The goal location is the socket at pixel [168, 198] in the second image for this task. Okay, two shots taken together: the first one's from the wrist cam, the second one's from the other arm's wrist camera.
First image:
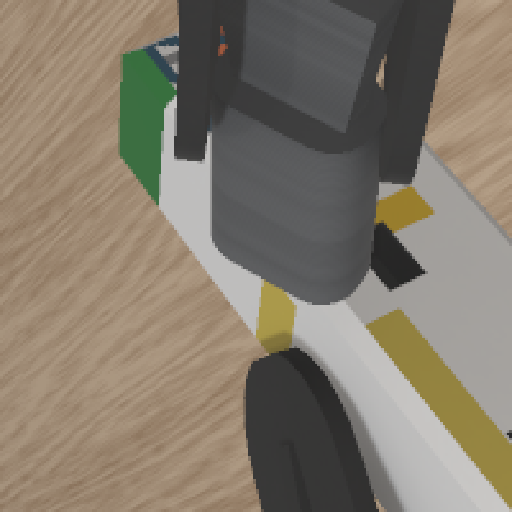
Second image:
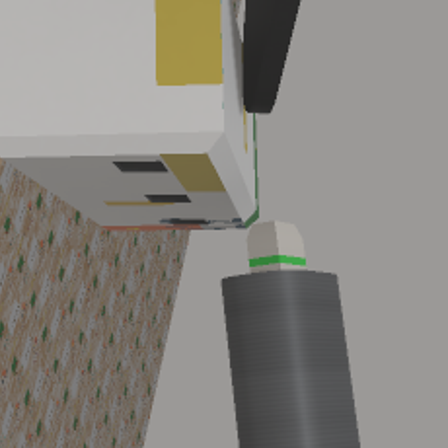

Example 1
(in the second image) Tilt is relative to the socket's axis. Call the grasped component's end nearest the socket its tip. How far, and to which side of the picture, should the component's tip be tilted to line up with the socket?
4.8° to the right
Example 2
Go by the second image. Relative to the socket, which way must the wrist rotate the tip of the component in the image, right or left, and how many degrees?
Right, 4.8 degrees
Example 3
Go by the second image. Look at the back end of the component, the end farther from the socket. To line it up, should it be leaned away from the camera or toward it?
Away
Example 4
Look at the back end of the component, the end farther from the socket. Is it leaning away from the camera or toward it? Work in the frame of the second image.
Toward it
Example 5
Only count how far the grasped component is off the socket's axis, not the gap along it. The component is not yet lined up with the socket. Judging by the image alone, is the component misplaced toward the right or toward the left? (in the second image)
Toward the right
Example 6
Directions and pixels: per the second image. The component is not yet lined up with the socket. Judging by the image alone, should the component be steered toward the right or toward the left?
Toward the left
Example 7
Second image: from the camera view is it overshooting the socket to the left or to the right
to the right
